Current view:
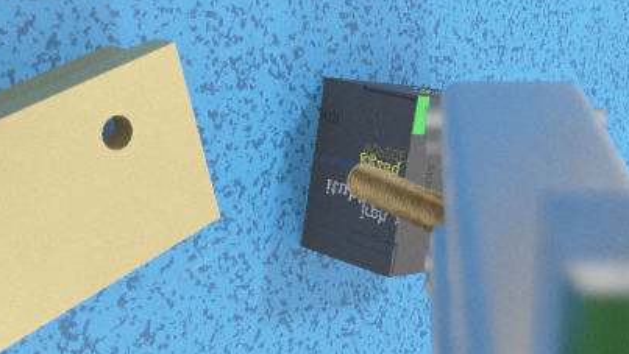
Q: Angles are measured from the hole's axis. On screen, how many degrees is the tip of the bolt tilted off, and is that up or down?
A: 5.4°, up
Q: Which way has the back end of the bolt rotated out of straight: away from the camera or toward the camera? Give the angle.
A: Toward the camera, 12.6°
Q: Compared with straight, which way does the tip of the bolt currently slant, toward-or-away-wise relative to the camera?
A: Away from the camera
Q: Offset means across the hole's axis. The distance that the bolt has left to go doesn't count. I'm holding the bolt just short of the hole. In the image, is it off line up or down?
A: up
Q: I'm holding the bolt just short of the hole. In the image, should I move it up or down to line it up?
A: down
